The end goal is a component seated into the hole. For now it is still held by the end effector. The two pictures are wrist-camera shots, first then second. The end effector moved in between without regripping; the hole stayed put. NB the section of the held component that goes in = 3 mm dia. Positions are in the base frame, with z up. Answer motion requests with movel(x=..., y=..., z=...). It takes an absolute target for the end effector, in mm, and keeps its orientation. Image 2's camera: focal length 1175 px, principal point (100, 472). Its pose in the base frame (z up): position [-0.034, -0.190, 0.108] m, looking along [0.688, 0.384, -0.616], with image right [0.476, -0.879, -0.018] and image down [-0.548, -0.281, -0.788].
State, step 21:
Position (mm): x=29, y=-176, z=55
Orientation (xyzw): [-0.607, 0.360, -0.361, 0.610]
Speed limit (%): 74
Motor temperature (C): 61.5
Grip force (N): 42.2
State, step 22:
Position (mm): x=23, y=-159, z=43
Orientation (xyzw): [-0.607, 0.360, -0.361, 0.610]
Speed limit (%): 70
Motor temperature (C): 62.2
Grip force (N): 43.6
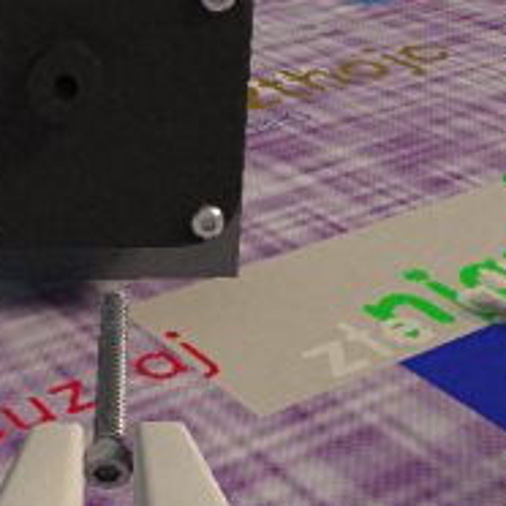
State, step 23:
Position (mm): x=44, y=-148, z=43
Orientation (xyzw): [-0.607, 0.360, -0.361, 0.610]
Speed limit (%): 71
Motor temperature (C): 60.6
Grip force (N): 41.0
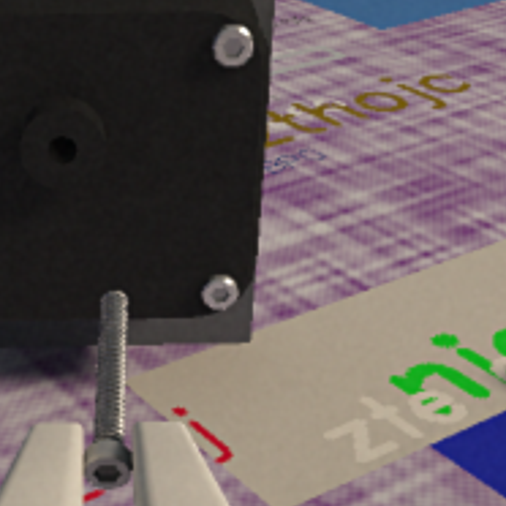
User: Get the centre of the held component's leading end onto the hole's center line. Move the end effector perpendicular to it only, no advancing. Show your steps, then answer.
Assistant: Now at x=44, y=-148, z=43
Move by x=-3, y=6, z=1
x: 44 - 3 = 41
y: -148 + 6 = -142
z: 43 + 1 = 44
So: movel(x=41, y=-142, z=44)

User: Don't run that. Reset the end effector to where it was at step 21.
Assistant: movel(x=29, y=-176, z=55)
